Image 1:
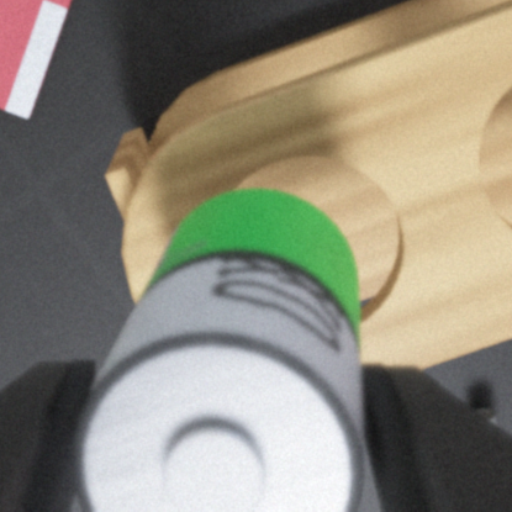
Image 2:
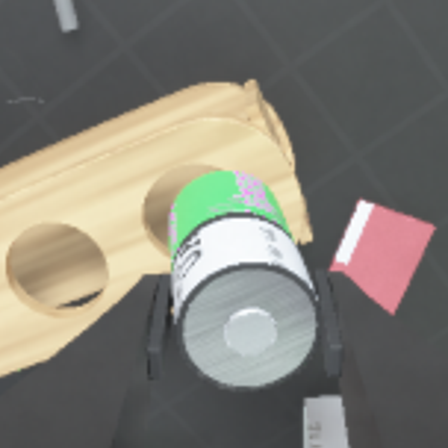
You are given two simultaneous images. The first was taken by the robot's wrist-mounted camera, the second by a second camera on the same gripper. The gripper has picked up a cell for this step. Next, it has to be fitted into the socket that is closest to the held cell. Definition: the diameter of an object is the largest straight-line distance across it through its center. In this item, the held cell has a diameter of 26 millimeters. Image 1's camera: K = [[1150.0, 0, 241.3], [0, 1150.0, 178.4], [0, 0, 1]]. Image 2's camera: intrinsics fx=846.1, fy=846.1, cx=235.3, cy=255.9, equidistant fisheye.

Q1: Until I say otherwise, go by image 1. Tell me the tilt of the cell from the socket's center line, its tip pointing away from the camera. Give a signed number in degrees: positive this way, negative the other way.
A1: 0.8
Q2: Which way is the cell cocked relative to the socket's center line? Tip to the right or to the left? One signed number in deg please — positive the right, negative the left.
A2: 5.5
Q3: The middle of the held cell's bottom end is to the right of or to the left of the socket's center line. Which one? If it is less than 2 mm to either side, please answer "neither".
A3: Left
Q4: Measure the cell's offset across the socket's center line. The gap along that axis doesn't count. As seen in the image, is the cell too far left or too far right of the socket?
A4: Too far left
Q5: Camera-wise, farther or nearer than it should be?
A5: Farther
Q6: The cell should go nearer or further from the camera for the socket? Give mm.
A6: Nearer, 0.7 mm.
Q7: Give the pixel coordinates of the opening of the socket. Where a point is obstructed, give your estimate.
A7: [307, 250]
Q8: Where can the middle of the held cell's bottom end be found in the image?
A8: [258, 283]
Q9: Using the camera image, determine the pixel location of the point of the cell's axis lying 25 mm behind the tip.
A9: [241, 359]
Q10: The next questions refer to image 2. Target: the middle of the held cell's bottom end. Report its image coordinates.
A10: [225, 223]
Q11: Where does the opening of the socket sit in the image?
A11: [197, 216]
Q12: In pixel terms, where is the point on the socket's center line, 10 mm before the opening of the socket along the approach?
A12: [195, 232]
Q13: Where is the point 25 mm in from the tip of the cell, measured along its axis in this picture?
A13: [236, 270]
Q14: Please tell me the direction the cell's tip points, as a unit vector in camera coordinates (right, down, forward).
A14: [-0.10, -0.41, 0.91]
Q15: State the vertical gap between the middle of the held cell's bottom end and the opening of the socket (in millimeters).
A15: 9.4 mm
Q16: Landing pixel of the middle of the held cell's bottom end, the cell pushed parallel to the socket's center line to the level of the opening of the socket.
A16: [226, 209]
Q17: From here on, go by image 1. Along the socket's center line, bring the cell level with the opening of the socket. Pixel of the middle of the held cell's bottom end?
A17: [257, 261]
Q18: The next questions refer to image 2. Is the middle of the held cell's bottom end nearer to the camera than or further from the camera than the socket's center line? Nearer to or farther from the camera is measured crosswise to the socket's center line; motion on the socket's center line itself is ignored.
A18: Nearer
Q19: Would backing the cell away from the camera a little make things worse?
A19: No
